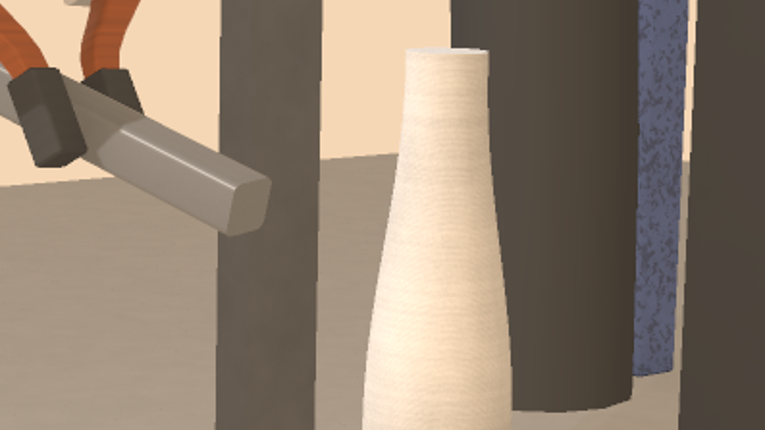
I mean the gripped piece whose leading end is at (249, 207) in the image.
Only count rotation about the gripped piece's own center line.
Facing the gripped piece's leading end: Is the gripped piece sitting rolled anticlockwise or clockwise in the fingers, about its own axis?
Anticlockwise

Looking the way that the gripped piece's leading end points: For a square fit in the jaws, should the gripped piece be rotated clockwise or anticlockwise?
Anticlockwise
